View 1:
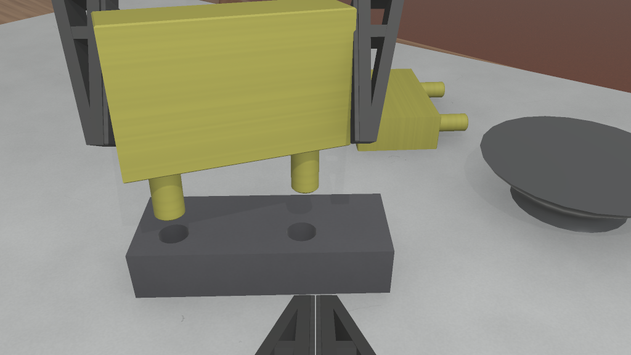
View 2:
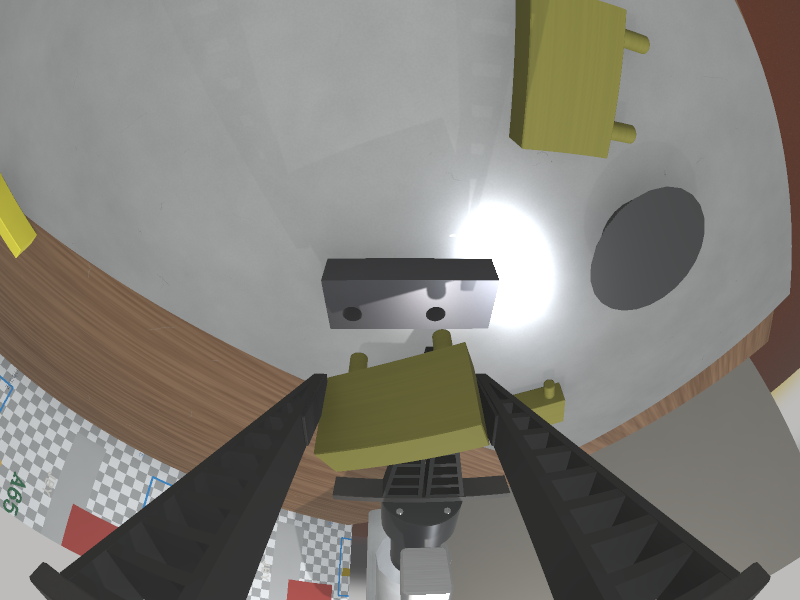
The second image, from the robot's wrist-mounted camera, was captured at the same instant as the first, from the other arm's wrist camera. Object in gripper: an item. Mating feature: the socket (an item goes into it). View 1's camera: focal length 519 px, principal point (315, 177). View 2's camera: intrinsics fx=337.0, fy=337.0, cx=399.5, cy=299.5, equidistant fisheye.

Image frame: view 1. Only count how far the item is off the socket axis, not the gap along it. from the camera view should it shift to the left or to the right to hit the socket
to the left

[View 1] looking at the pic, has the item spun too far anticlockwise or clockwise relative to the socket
anticlockwise

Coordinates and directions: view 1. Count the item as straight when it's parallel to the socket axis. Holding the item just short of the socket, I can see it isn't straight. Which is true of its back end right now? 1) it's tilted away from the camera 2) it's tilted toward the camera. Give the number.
1

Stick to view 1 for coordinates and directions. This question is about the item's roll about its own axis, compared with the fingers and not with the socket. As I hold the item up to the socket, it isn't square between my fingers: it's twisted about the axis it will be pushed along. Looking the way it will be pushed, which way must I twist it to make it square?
Clockwise

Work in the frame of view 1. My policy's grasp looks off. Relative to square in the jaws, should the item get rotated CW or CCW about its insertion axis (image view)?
CW

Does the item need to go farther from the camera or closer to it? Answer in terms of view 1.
Farther from the camera, by 5.5 mm.
